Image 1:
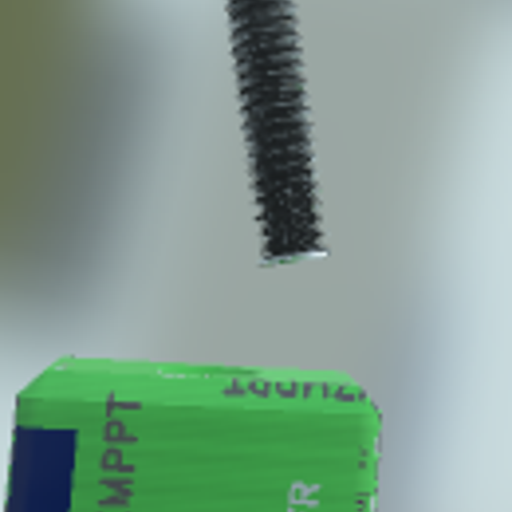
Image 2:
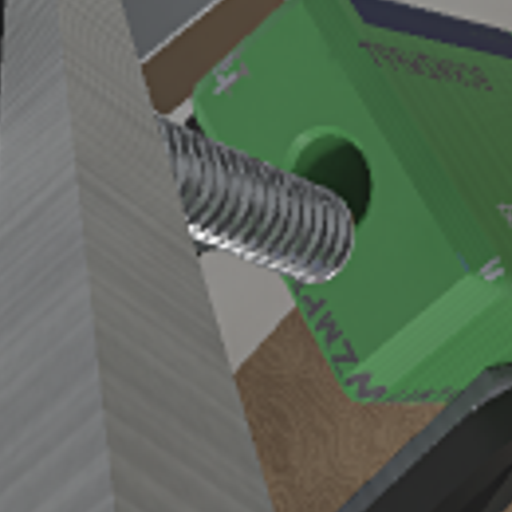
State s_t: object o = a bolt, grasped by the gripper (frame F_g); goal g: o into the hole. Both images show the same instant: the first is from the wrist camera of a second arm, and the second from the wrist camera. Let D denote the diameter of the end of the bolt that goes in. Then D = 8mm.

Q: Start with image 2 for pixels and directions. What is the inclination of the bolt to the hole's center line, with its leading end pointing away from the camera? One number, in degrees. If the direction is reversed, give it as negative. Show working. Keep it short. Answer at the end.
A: Leading end at (319, 237)
10 mm back along its center line: (246, 206)
If it were straight, that would be at (253, 231)
The difference has a component of 10.6 px away from the camera
At about 10.0 px/mm, that's 10.6 / 10.0 = 1.1 mm
Its back end leans asin(1.1 / 10) = 6° that way, so its leading end points towards the camera
So: -6
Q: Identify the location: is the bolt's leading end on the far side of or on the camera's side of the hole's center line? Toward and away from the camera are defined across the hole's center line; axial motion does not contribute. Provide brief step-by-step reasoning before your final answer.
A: Image 2: leading end at (319, 237), hole at (326, 183)
Image 1: leading end at (295, 261), hole at (209, 370)
Let g be the gap along the axis, d the offset away from image 2's camera, and s the offset downward in image 2
s ≈ 4.6 mm
In image 2 it looks 0.2 mm out along the axis: 0.54 g + 0.84 d - 0.02 s = 0.2
In image 1 it looks 11.2 mm out along the axis: 1.0 g - 0.07 d - 0.05 s = 11.2
Solving: g = 11.0 mm, d = -6.7 mm
So: Camera's side
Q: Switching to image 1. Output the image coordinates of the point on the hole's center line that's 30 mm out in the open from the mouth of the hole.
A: (234, 69)
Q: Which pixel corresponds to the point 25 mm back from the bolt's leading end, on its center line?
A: (263, 23)
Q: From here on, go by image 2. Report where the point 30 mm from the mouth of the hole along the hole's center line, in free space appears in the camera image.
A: (128, 156)
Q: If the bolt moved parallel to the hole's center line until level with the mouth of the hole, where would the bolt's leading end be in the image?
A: (387, 244)
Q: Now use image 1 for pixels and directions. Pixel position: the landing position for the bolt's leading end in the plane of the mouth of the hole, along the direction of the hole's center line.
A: (287, 372)
